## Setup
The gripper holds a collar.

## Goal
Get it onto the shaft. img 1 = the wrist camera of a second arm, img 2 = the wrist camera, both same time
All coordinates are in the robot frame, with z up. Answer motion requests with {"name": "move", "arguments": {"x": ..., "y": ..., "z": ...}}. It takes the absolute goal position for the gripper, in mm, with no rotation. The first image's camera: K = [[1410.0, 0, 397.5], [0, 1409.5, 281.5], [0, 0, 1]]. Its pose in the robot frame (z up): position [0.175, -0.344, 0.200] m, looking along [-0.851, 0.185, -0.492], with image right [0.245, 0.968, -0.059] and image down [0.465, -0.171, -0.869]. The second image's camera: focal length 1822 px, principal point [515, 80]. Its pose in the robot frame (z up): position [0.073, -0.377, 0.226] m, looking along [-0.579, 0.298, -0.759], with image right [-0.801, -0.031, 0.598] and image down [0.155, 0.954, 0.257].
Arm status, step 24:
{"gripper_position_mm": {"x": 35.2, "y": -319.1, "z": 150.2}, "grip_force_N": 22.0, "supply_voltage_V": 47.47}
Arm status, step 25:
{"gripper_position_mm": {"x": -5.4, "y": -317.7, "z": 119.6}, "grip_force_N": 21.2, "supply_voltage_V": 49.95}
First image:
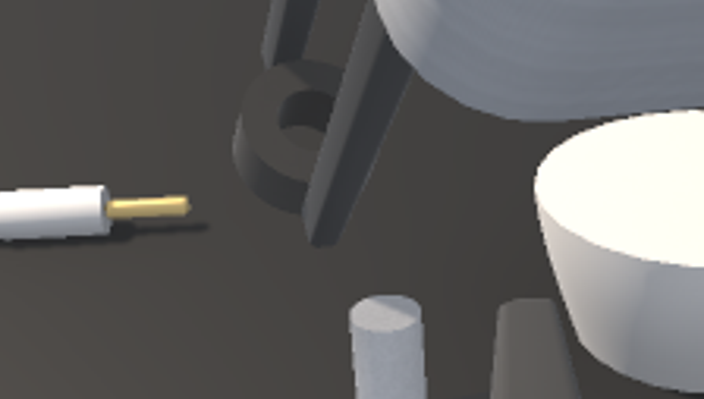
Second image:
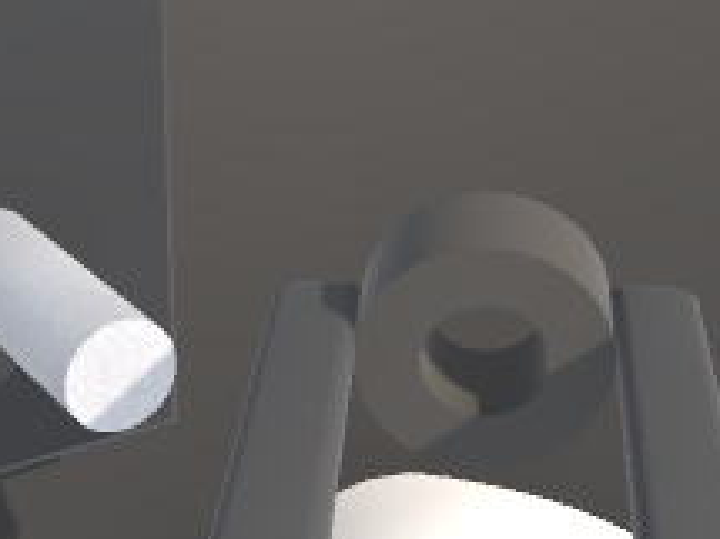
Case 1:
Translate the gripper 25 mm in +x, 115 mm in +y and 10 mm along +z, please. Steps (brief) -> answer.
Now at {"x": -5.4, "y": -317.7, "z": 119.6}
Move by {"x": 25.0, "y": 115.0, "z": 10.0}
x: -5.4 + 25.0 = 19.6
y: -317.7 + 115.0 = -202.7
z: 119.6 + 10.0 = 129.6
Answer: {"name": "move", "arguments": {"x": 19.6, "y": -202.7, "z": 129.6}}
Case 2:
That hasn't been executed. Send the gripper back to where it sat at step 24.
{"name": "move", "arguments": {"x": 35.2, "y": -319.1, "z": 150.2}}
